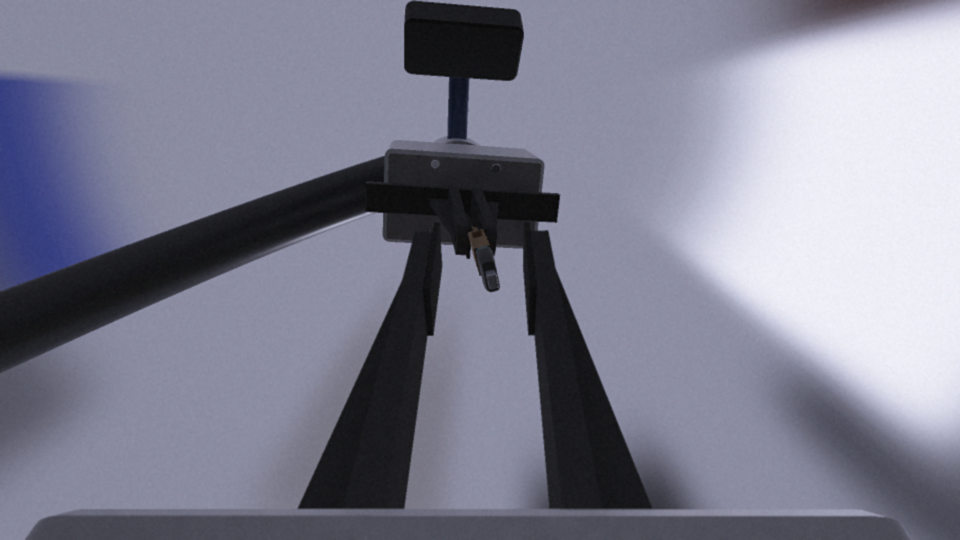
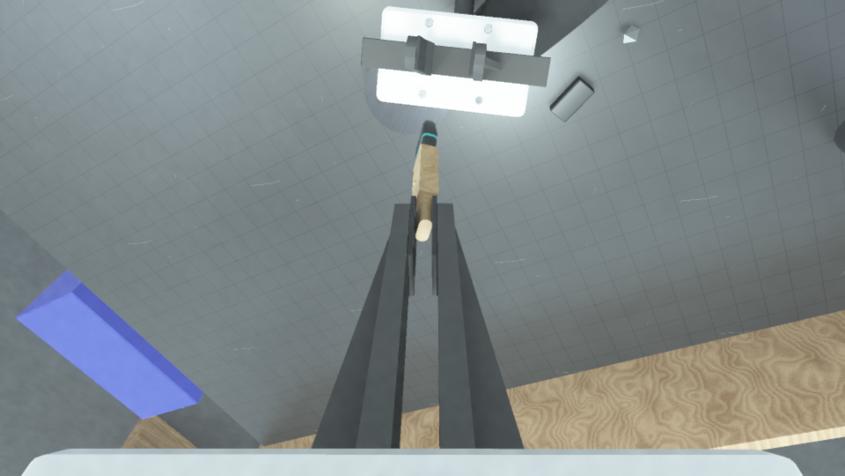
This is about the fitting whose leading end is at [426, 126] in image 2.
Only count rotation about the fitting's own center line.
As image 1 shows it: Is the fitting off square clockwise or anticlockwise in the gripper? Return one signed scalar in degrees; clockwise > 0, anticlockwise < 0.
-16
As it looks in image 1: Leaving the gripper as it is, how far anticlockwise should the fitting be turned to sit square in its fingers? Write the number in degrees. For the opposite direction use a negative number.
-16
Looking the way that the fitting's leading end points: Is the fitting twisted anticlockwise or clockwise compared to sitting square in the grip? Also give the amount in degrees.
Clockwise, 16°
